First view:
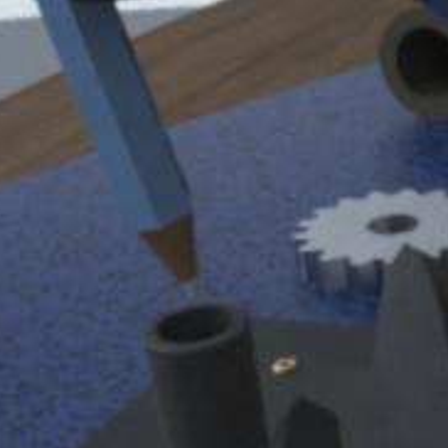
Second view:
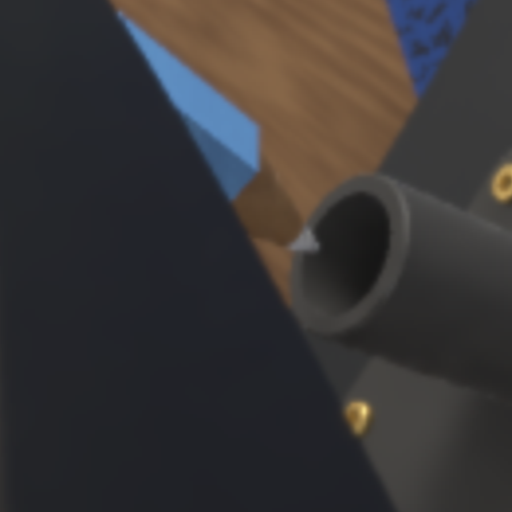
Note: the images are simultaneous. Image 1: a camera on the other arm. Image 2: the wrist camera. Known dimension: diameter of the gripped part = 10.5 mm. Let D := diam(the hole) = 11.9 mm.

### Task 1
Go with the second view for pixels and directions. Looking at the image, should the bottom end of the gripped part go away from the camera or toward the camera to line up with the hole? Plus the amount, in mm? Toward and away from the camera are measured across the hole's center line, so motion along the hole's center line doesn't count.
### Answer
away, 0.7 mm
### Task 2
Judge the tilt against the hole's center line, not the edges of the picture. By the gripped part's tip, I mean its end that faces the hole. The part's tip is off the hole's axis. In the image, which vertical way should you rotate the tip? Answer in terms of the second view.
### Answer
Up
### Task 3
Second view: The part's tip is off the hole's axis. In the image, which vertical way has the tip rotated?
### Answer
Down
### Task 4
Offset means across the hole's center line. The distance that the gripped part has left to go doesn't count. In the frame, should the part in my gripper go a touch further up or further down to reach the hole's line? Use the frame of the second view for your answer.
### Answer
up
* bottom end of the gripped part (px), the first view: [196, 297]
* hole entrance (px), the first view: [195, 324]
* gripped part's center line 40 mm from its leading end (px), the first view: [90, 39]
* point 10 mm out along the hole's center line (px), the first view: [184, 261]
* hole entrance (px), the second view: [344, 253]
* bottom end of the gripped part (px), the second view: [313, 249]
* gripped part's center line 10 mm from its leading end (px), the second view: [240, 191]
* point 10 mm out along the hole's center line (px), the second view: [261, 220]
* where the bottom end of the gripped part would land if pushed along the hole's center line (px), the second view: [346, 262]
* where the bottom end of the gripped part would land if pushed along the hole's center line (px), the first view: [201, 322]
